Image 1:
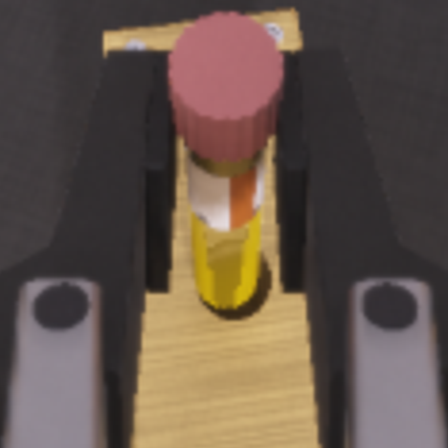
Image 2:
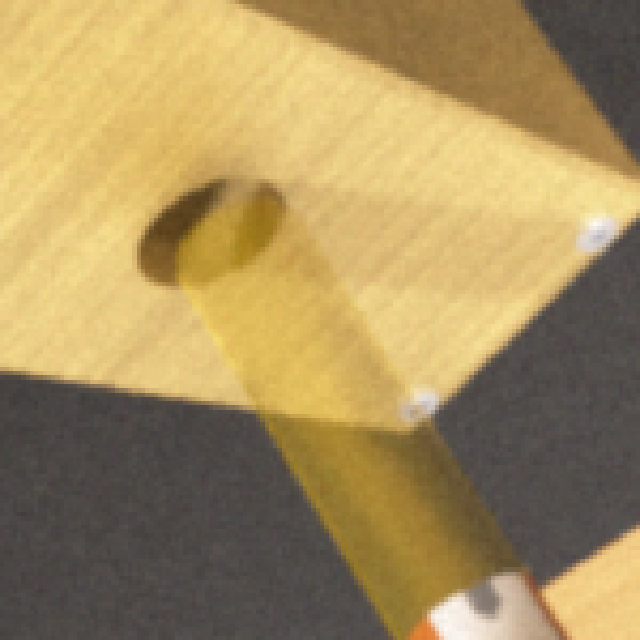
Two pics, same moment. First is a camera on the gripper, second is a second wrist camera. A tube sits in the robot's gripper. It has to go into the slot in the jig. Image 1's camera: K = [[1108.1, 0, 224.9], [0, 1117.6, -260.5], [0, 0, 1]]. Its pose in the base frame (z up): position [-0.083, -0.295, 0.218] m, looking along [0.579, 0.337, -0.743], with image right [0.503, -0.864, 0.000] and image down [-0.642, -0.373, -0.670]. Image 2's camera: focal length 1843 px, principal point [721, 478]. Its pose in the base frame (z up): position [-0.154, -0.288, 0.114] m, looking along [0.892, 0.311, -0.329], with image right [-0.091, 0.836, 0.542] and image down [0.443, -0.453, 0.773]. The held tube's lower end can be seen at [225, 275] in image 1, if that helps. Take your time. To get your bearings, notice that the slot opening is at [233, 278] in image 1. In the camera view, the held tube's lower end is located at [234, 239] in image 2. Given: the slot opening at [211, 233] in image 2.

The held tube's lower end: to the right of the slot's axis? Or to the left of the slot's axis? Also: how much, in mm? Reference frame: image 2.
1.2 mm right
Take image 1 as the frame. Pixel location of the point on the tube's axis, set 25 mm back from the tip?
[225, 217]
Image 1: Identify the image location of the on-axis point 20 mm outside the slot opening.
[234, 234]
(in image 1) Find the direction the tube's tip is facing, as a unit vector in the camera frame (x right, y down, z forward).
[0.00, 0.67, 0.74]
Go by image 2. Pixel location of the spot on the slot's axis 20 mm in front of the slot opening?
[338, 439]
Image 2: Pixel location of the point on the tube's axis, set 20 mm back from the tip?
[363, 447]
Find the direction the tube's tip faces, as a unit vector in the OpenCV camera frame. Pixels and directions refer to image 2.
[-0.54, -0.77, 0.33]
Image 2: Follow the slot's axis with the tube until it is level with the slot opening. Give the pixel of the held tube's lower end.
[223, 223]
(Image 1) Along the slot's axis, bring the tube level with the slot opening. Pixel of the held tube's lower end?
[225, 278]
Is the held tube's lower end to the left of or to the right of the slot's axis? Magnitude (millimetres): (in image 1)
1.2 mm left
